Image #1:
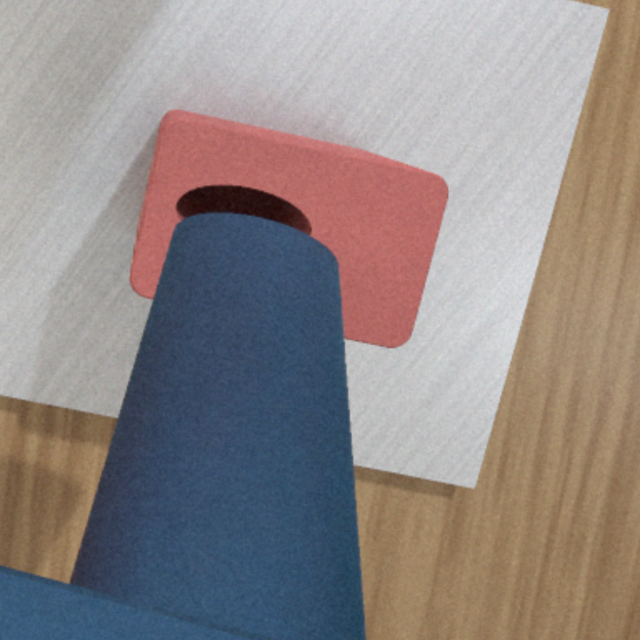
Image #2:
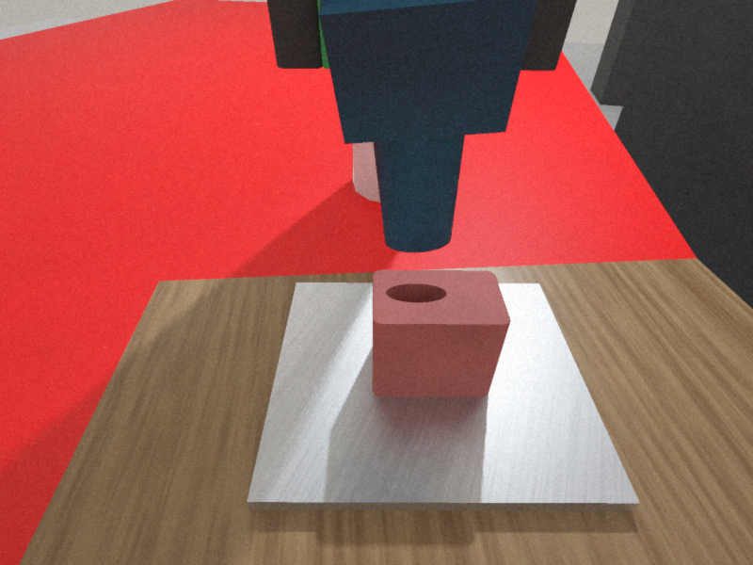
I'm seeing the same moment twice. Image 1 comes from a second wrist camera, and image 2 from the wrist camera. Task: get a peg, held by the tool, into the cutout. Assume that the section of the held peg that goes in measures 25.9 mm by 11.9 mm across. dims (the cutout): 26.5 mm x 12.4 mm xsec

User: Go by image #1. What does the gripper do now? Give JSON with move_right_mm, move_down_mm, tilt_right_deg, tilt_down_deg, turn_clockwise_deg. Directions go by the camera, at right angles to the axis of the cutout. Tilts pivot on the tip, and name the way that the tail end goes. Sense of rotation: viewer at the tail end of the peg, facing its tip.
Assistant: {"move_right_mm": 1.1, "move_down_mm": 0.7, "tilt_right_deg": 10, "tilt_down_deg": -20, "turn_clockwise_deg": 0}
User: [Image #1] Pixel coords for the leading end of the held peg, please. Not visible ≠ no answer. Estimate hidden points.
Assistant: (255, 246)
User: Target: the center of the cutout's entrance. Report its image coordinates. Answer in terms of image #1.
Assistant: (243, 219)
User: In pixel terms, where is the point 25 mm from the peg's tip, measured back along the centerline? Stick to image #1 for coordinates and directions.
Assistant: (244, 354)
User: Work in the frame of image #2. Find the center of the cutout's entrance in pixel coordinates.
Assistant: (416, 292)
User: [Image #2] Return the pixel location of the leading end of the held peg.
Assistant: (417, 241)
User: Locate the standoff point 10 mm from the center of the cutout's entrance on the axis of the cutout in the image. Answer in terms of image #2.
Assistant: (417, 275)
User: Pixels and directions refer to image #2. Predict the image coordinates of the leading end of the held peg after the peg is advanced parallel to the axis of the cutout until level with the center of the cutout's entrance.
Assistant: (413, 292)
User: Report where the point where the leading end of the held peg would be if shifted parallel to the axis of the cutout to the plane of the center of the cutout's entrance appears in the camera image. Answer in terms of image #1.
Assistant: (238, 215)
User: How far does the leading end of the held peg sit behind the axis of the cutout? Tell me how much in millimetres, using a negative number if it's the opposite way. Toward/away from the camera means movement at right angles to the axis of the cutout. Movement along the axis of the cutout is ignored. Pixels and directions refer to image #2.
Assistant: 0.3
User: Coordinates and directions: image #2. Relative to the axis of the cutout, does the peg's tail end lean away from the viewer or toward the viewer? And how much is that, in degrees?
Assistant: Toward, 23°
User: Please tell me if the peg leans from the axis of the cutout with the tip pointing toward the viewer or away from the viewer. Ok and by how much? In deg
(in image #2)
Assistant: Away, 23°
